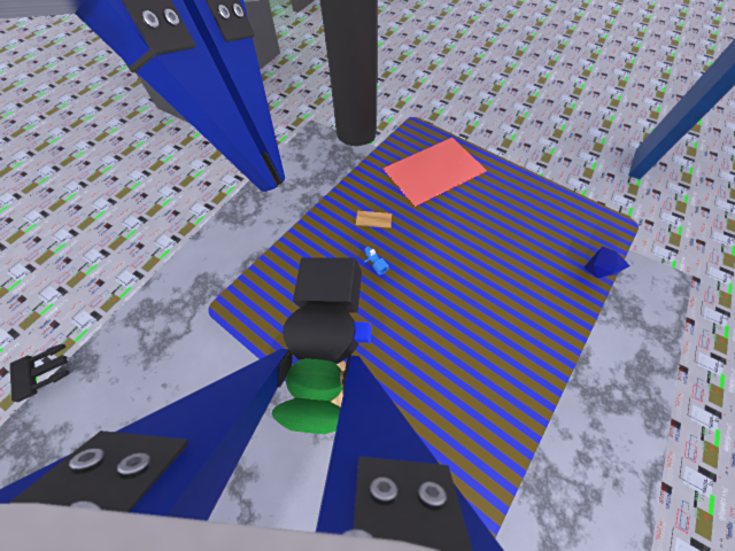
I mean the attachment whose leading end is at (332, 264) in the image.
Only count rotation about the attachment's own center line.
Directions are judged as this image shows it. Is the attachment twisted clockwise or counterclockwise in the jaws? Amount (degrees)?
Counterclockwise, 12°

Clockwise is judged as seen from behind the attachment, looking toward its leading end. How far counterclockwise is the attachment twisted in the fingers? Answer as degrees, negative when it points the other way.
+12
